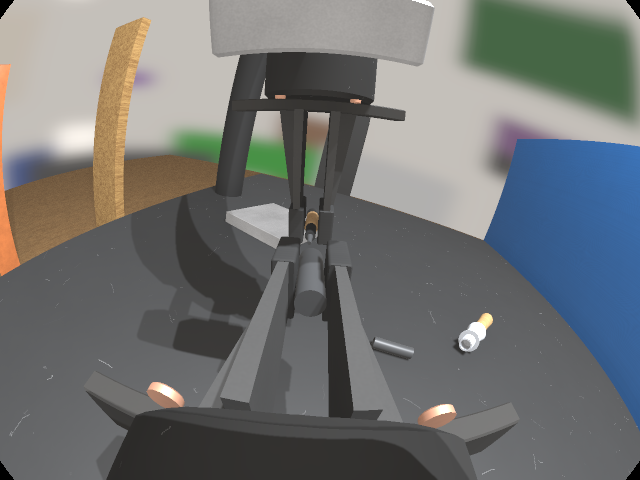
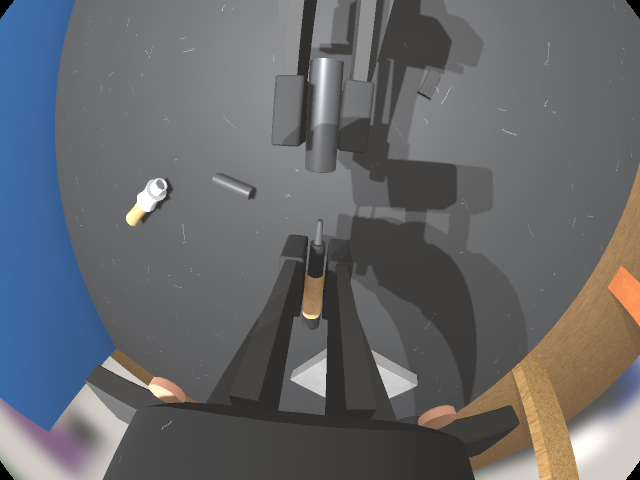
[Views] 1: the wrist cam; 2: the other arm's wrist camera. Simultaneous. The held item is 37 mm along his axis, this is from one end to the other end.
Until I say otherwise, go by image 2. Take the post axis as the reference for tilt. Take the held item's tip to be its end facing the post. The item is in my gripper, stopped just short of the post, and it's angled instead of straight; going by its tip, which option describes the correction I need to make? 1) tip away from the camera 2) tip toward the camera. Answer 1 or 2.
2
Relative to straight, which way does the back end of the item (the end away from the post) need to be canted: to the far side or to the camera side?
Far side
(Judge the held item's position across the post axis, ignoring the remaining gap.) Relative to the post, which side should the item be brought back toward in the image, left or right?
Right
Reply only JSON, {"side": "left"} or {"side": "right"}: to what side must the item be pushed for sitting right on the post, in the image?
{"side": "right"}
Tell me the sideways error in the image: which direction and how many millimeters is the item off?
Left, 1.7 mm
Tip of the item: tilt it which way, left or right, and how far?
2° to the left
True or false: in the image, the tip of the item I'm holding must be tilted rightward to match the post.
False
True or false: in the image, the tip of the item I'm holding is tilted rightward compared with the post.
True
